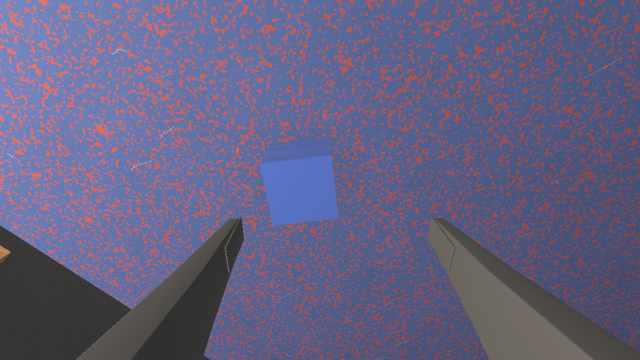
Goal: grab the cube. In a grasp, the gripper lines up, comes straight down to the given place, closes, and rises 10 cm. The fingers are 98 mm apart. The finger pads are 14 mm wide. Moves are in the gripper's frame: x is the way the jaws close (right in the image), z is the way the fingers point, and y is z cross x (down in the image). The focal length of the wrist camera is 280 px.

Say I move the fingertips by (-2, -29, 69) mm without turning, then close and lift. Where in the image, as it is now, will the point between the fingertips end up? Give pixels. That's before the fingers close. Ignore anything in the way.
(329, 140)

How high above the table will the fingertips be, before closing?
31 mm

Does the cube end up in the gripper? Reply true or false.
false
